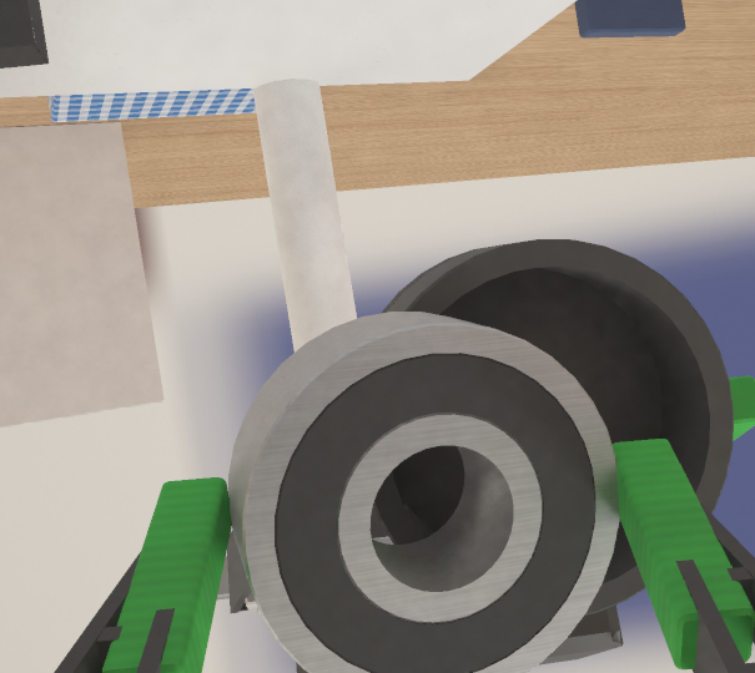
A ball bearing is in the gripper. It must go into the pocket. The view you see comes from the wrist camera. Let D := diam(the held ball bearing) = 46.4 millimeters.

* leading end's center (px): (403, 481)
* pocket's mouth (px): (554, 432)
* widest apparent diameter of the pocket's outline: 331 px
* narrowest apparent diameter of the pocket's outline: 316 px
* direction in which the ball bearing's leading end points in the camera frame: [-0.31, -0.09, 0.95]
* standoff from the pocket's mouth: 4 mm
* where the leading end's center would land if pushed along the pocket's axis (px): (400, 476)
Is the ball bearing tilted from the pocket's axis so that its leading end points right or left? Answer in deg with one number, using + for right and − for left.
-8
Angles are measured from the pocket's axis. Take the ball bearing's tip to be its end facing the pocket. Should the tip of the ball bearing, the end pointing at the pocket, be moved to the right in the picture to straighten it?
Yes
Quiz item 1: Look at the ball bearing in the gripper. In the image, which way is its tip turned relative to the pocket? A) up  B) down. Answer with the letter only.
A
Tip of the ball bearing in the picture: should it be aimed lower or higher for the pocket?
lower
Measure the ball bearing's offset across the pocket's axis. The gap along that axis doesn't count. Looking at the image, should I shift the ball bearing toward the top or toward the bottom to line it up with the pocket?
Shift it toward the top of the image.
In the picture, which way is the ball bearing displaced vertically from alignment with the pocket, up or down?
Down
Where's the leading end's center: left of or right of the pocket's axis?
left
